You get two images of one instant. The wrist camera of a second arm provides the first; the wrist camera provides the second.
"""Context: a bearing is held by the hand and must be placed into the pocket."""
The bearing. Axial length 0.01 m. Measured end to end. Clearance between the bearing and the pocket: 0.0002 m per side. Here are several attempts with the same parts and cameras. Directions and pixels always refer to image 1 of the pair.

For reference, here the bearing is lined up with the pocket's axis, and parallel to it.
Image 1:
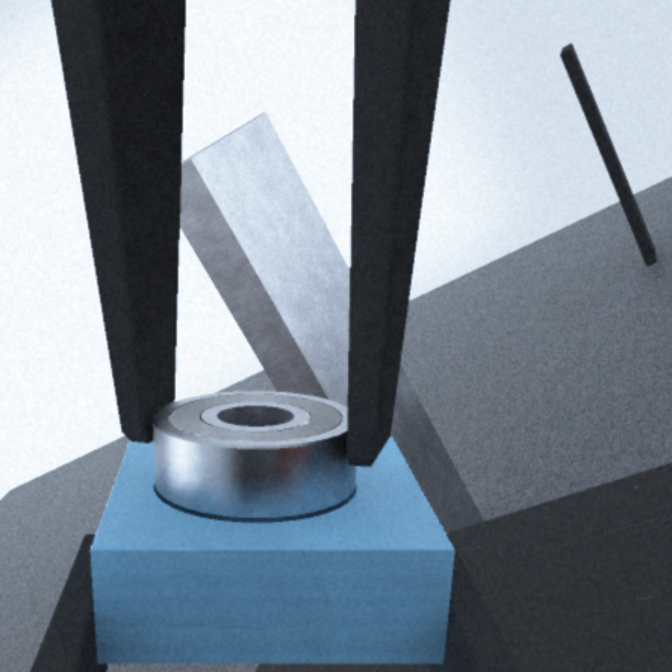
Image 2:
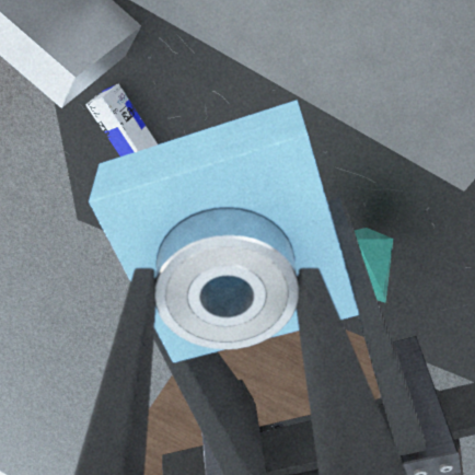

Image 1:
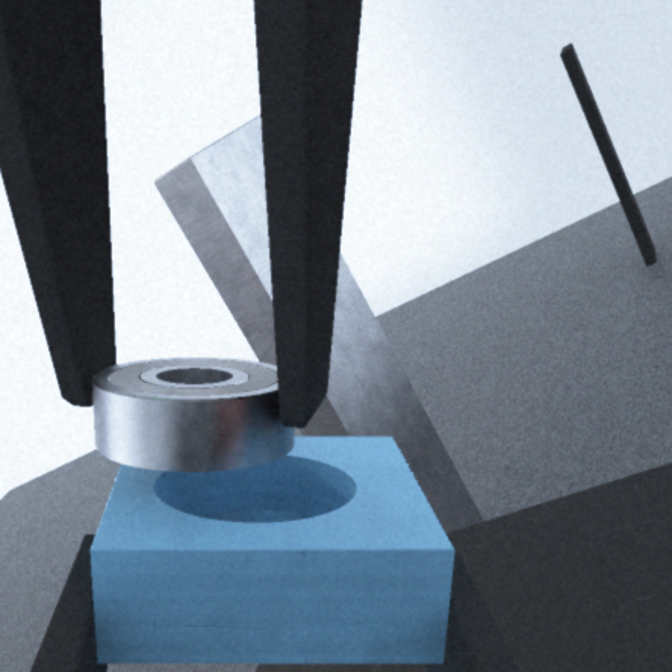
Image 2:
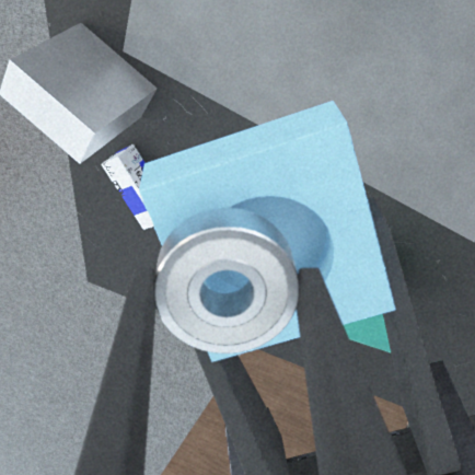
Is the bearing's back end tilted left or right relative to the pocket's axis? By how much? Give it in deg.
0 deg
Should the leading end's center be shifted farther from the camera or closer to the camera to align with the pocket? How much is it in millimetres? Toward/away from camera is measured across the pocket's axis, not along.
closer, 3.1 mm
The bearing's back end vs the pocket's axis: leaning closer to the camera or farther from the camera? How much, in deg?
farther, 1 deg
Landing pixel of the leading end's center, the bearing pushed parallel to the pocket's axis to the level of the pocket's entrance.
(195, 477)
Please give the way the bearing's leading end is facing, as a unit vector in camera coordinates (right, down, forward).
[-0.01, 0.93, 0.36]

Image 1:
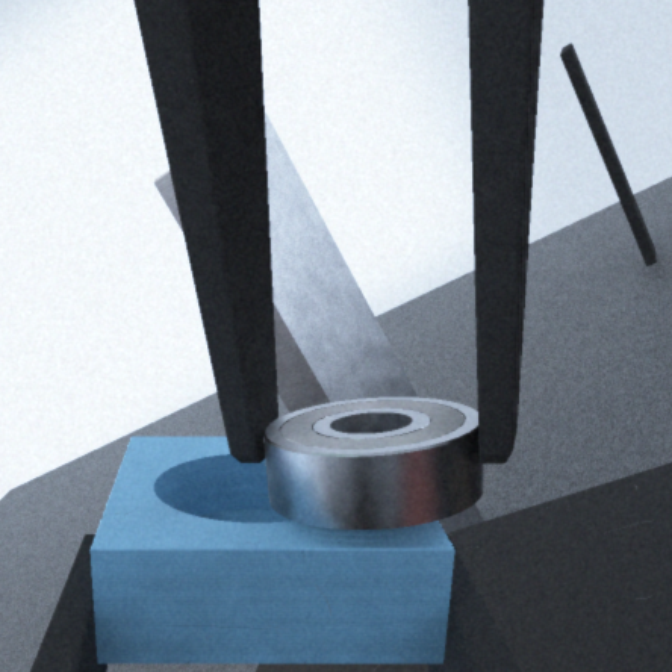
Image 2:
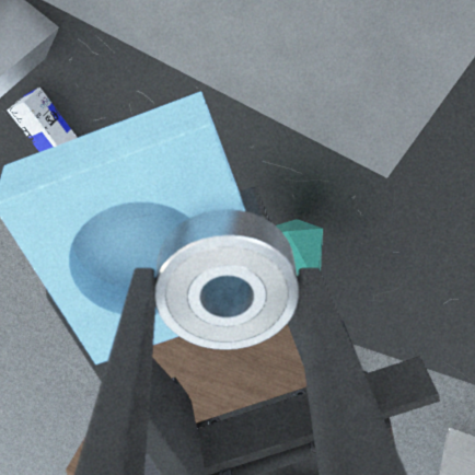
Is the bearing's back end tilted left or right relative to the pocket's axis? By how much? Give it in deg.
left, 6 deg
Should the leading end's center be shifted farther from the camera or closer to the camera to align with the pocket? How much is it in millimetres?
farther, 6.1 mm
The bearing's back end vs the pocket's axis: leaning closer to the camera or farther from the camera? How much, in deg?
farther, 1 deg
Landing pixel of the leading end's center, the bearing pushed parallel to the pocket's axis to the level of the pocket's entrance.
(373, 502)
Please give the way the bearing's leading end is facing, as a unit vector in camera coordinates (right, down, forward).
[0.10, 0.93, 0.35]
